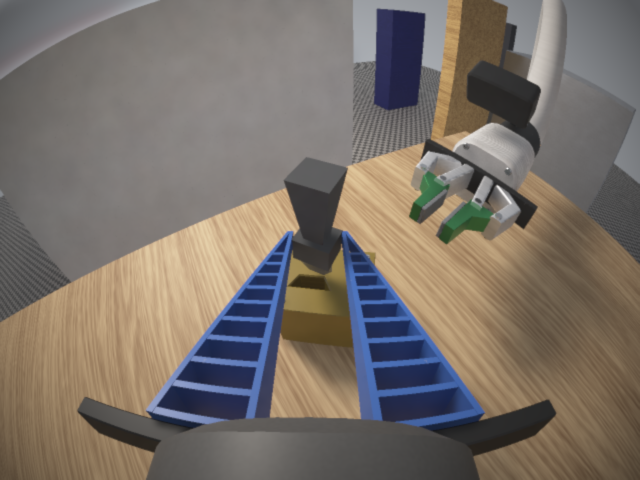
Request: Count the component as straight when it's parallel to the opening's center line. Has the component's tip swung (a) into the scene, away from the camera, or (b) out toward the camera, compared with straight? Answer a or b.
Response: a
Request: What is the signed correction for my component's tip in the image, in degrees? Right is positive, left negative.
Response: 2°
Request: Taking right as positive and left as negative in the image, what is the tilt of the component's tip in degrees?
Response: -2°
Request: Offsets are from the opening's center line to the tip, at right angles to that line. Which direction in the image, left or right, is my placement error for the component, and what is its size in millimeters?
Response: Right, 5.0 mm
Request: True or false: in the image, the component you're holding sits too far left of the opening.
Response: False
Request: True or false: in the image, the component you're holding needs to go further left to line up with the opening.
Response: True
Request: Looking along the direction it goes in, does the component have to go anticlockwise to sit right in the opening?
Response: Yes
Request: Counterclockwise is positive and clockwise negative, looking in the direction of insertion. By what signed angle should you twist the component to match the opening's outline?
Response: +17°
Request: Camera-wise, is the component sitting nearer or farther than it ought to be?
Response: farther
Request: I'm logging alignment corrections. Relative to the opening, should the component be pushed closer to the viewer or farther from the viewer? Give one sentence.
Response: It should be pushed closer to the viewer.
